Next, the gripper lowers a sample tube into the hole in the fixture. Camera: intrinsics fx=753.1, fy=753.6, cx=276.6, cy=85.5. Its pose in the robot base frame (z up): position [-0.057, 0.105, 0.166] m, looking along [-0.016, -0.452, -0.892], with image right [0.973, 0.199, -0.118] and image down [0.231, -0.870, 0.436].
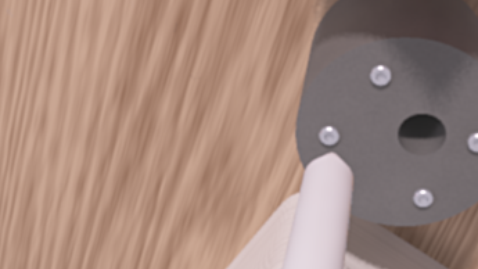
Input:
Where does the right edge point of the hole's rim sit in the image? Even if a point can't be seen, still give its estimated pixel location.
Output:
(446, 134)
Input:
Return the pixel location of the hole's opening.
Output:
(421, 134)
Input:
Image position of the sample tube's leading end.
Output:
(332, 158)
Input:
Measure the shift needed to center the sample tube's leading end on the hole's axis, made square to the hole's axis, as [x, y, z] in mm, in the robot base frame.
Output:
[20.2, -5.8, 0.0]
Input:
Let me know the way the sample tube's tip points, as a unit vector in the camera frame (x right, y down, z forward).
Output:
[0.15, -0.38, 0.91]
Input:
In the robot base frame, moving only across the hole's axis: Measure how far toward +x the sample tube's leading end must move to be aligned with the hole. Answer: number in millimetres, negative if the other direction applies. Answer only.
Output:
20.2
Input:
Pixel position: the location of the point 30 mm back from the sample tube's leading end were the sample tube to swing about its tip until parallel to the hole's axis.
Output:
(321, 263)
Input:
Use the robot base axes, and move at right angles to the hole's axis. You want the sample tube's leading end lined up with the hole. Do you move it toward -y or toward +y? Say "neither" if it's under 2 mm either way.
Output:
-y
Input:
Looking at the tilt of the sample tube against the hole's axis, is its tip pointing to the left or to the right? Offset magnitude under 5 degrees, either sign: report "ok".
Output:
ok
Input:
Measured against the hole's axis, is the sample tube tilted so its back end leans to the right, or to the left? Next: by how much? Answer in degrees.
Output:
Left, 1 degree
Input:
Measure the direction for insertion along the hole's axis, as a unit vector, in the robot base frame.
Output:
[0.00, 0.00, -1.00]
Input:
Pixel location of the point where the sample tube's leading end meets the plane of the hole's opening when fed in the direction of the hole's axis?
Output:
(338, 90)
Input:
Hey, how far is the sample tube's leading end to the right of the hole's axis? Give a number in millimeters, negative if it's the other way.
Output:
-17.9
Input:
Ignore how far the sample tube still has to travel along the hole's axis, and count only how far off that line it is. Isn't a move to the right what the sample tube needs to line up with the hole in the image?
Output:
Yes
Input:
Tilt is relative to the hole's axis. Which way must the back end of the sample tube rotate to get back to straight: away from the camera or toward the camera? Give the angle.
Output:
Away from the camera, 3°
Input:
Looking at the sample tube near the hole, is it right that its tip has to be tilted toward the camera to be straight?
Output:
Yes
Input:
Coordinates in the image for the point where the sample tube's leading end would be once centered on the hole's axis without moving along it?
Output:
(429, 208)
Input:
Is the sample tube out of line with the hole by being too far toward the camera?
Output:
Yes
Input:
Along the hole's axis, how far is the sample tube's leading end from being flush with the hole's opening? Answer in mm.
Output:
28.0 mm
